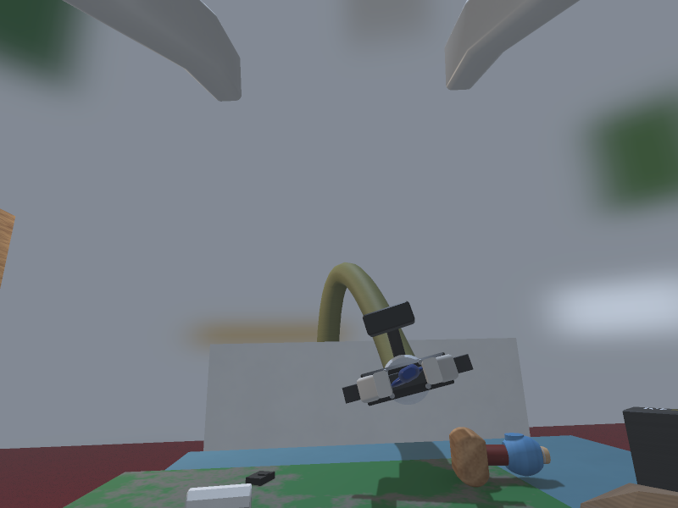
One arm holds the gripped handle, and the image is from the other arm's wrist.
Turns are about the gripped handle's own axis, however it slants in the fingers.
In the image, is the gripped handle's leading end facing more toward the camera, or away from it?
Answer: Toward
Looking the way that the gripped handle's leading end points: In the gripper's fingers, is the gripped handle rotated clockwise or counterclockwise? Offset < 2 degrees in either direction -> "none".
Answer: Clockwise
